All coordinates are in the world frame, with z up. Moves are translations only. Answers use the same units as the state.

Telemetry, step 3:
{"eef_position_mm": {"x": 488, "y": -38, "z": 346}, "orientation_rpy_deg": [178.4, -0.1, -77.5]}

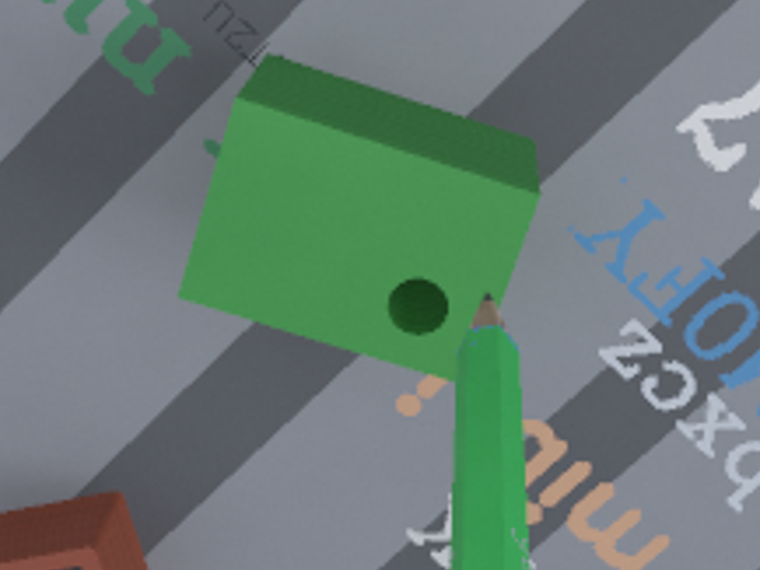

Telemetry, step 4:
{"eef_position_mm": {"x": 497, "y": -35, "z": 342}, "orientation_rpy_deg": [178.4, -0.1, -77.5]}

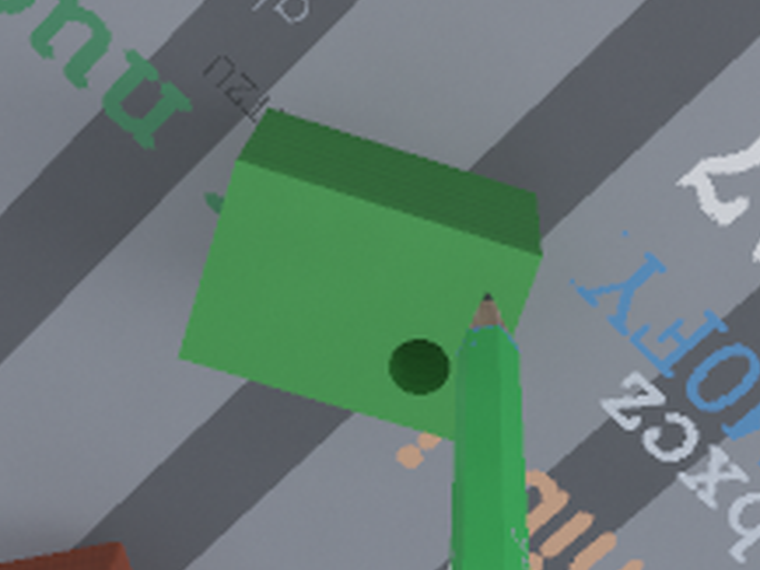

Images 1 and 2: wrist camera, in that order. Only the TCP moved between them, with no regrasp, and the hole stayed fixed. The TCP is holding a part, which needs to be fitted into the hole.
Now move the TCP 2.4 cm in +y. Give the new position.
{"x": 497, "y": -11, "z": 342}
